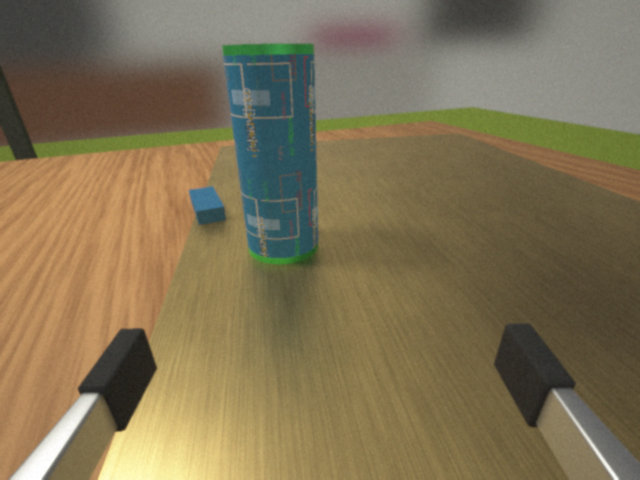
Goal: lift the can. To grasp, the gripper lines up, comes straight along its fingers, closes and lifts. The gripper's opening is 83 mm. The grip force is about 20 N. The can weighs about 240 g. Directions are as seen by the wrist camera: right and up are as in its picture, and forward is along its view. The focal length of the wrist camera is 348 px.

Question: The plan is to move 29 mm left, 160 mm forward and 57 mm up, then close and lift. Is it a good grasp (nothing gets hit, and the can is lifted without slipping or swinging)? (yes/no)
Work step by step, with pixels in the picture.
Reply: Open fingertips: (220, 195) and (339, 193)
Their height above the table: 43 mm
Way in: clear.
The fingers overlap it by 24 mm from their tips.
Width at the pads: 51 mm
Once gripped, the pads press on it about 5° from head-on.
Weight: about 240 g
Center of mass: (277, 158)
The pads can hold that.
Answer: yes

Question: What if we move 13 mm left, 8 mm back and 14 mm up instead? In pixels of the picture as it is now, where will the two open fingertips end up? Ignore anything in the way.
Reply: (75, 295) and (456, 290)
